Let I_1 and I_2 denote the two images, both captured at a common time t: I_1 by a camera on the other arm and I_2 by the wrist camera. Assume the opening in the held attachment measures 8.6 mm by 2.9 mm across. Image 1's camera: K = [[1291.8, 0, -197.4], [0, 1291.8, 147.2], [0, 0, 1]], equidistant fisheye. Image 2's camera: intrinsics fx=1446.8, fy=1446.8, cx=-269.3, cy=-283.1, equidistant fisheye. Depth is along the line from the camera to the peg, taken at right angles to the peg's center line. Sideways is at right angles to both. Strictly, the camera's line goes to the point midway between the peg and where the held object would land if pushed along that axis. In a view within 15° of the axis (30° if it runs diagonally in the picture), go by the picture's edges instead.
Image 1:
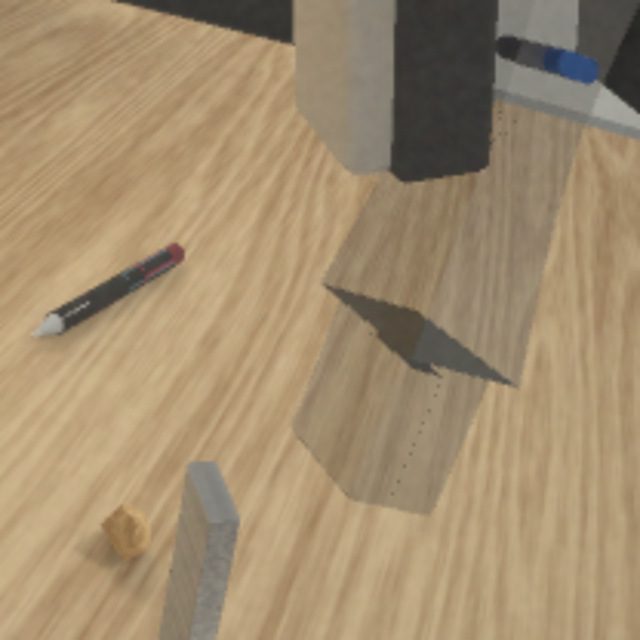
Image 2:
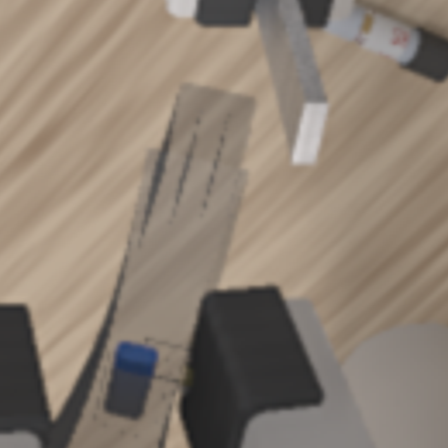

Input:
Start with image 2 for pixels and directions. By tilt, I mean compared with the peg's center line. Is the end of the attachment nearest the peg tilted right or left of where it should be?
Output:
right

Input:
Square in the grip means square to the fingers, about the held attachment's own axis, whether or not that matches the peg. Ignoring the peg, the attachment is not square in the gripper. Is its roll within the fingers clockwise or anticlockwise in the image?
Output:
Anticlockwise

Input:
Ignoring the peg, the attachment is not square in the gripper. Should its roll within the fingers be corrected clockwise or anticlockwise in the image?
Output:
Clockwise

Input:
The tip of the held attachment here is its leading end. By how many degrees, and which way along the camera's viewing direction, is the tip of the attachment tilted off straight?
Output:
3° toward the camera

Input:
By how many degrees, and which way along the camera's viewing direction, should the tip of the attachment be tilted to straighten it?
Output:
3° away from the camera

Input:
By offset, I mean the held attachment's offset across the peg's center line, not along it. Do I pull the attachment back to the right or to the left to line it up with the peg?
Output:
right

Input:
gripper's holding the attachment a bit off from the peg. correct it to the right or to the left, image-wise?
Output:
to the right

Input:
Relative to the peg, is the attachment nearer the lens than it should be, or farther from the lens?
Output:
Nearer

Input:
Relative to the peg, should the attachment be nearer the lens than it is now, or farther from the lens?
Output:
Farther
